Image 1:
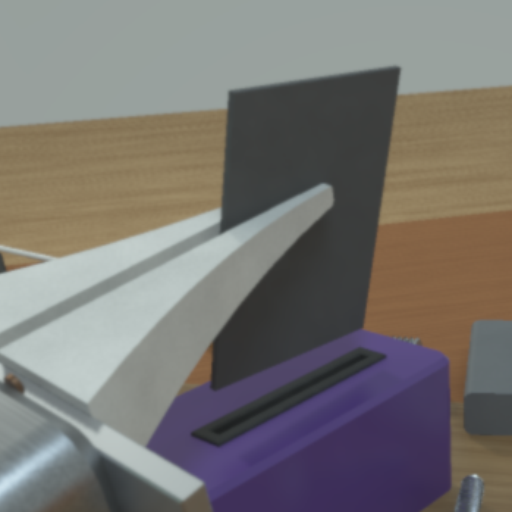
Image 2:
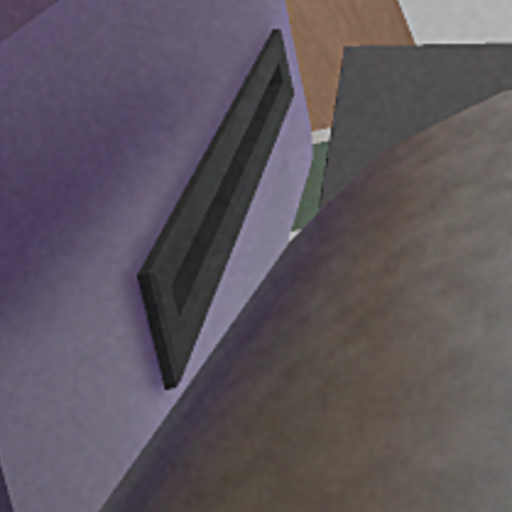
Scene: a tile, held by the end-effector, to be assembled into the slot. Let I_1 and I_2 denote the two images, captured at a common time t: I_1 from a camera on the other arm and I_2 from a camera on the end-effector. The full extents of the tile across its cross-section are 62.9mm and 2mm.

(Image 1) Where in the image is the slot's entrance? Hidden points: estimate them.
(295, 389)

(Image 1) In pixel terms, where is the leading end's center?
(292, 356)

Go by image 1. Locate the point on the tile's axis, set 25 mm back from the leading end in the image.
(300, 280)

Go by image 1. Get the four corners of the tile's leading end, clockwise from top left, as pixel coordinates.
(211, 388), (357, 326), (362, 328), (216, 391)

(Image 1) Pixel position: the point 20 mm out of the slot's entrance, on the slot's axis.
(290, 328)

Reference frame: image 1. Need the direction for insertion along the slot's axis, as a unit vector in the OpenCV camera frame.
[0.03, 0.91, 0.42]

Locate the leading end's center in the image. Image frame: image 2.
(331, 130)

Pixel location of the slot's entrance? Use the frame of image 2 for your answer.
(245, 158)

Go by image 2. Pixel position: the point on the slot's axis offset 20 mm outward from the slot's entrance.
(408, 123)

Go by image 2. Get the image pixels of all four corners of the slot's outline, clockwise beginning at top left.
(282, 59), (287, 81), (182, 322), (174, 287)

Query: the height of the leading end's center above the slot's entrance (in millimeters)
11

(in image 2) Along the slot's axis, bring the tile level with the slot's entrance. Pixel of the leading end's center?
(244, 148)

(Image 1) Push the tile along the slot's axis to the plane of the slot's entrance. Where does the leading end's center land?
(295, 388)

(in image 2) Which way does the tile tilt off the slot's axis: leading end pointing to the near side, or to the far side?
near side

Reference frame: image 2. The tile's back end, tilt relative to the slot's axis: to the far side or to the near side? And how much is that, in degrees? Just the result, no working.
7 deg to the far side

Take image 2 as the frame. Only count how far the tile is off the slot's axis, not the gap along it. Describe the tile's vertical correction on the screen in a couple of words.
Move it down

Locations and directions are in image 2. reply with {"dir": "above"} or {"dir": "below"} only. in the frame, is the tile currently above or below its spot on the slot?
{"dir": "above"}

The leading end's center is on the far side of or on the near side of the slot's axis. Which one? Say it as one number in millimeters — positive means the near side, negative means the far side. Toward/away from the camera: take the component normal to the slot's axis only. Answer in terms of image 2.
0

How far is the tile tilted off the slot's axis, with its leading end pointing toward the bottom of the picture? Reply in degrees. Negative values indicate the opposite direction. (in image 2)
-10
